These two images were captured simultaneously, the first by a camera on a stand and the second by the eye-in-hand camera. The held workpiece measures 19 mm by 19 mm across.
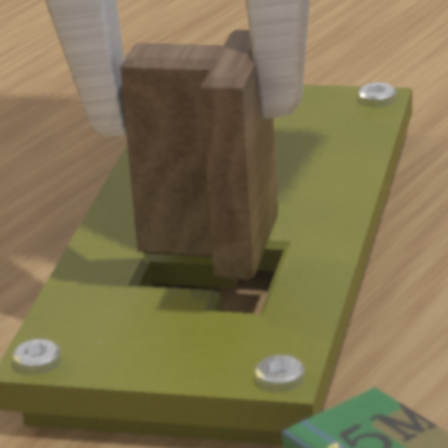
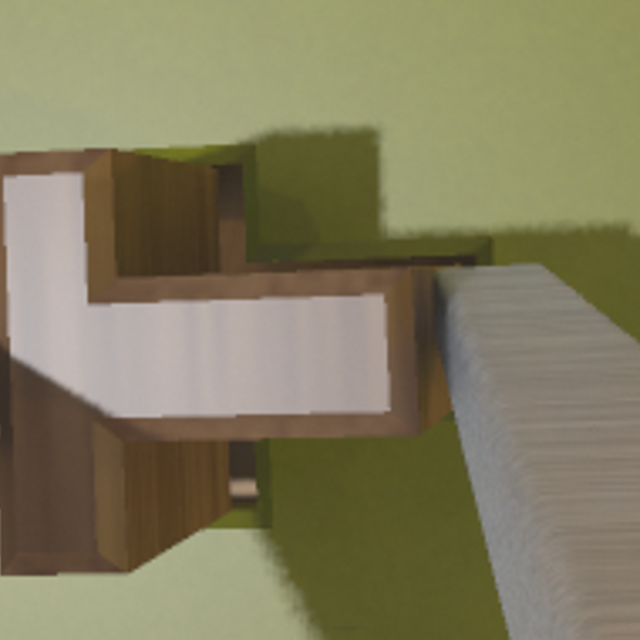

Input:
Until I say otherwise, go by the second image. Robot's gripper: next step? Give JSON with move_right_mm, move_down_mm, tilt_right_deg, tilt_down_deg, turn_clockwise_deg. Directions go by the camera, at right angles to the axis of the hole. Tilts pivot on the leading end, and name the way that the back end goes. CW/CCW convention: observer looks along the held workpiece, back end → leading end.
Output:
{"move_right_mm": 0.0, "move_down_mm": 0.0, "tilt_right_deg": 0, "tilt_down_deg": 0, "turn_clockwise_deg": 0}
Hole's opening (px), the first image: [206, 272]
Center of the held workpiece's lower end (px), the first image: [204, 248]
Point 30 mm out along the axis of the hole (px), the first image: [192, 92]
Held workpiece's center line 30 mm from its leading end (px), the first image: [191, 65]
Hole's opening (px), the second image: [301, 333]
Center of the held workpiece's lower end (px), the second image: [291, 336]
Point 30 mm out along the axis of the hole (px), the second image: [219, 352]
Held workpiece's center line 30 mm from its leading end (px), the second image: [203, 356]
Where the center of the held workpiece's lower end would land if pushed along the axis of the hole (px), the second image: [301, 334]
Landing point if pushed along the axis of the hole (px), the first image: [206, 272]

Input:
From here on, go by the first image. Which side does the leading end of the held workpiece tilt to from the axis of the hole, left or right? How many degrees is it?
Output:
0°
